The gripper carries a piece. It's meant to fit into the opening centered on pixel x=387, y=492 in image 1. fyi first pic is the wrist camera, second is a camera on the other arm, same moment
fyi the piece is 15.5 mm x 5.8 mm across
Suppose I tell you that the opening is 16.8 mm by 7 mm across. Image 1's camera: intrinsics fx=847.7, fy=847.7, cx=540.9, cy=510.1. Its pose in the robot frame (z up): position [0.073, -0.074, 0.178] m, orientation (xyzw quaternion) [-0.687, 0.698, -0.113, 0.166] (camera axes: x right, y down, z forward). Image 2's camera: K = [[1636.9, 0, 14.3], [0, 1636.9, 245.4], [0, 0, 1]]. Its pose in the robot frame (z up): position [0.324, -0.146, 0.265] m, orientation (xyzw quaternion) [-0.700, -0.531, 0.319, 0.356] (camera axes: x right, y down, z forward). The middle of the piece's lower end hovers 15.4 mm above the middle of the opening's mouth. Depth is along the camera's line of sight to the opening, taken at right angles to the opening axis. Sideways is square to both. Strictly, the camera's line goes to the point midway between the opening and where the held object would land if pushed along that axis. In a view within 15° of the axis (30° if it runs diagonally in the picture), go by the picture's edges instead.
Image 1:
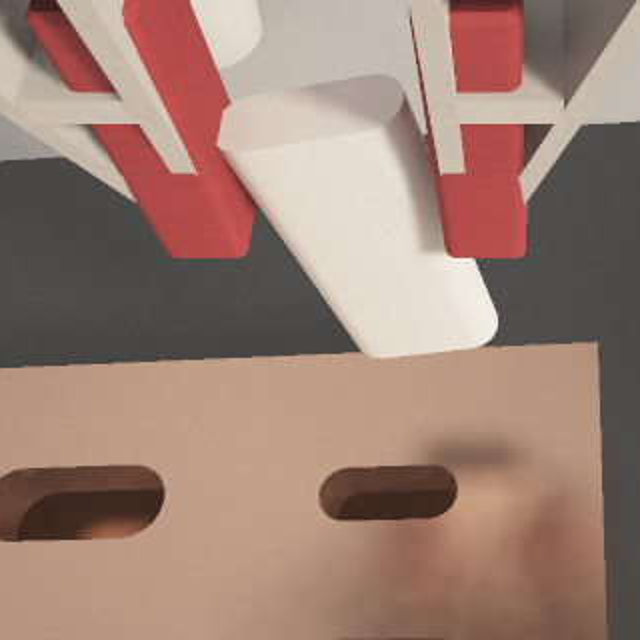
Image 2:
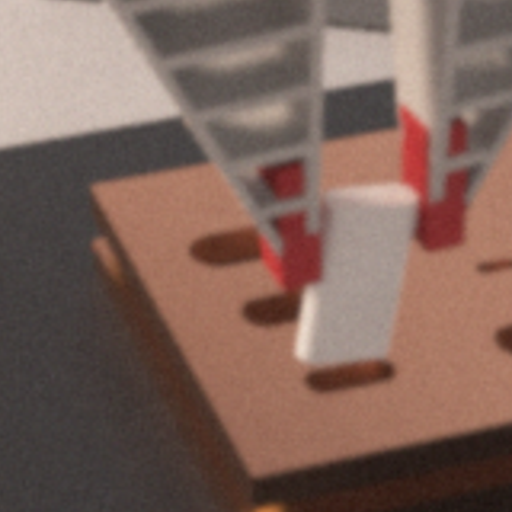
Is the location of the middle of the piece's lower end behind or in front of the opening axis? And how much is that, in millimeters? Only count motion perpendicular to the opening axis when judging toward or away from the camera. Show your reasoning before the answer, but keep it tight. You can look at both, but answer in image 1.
Image 1: tip at (427, 330), opening at (387, 492)
Image 2: tip at (342, 351), opening at (351, 375)
Let g be the gap along the axis, d the offset away from image 1's camera, and s the offset to the right in image 1
s ≈ 11.5 mm
In image 1 it looks 12.8 mm out along the axis: 0.47 g + 0.88 d - 0.11 s = 12.8
In image 2 it looks 3.8 mm out along the axis: 0.79 g - 0.39 d - 0.46 s = 3.8
Solving: g = 15.3 mm, d = 7.8 mm
Answer: Behind, 7.8 mm
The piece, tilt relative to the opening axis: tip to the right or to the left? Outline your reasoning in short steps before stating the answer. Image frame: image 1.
Tip at (427, 330)
20 mm back along its center line: (352, 196)
If it were straight, that would be at (380, 193)
The difference has a component of 25.8 px to the left
At about 11.77 px/mm, that's 25.8 / 11.77 = 2.2 mm
Its upper end leans asin(2.2 / 20) = 6° that way, so its tip points to the right
Answer: Right
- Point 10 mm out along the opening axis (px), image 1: (365, 455)
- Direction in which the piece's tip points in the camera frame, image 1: [0.19, 0.38, 0.91]
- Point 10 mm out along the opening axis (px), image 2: (353, 328)
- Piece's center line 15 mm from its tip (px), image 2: (357, 272)
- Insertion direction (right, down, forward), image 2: [0.07, 0.84, 0.54]
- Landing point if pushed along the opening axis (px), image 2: (338, 425)
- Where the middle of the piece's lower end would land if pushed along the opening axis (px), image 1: (452, 403)
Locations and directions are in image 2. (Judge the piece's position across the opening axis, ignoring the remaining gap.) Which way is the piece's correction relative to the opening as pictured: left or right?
Right
